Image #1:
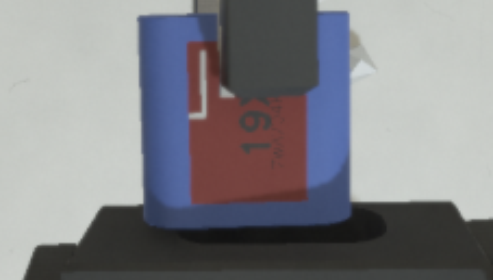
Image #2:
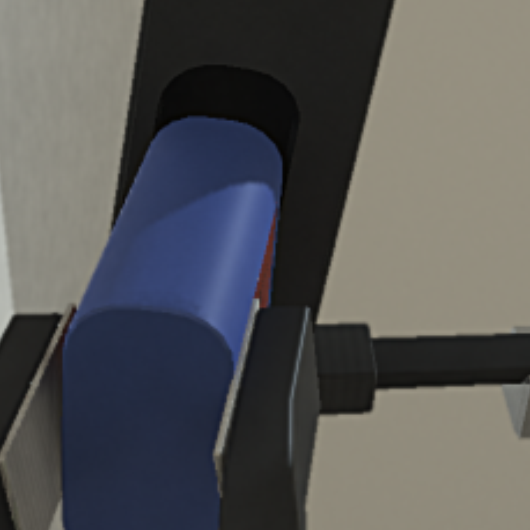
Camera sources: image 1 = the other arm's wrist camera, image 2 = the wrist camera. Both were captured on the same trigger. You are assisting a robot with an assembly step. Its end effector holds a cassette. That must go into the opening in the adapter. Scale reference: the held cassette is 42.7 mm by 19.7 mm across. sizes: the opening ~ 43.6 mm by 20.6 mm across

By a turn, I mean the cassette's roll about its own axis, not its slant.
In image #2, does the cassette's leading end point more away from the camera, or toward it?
Away
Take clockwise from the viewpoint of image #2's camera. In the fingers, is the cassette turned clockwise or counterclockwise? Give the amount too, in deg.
Clockwise, 10°
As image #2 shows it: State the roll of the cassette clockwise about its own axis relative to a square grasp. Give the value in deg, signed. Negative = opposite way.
10
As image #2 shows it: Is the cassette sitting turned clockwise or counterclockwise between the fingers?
Clockwise
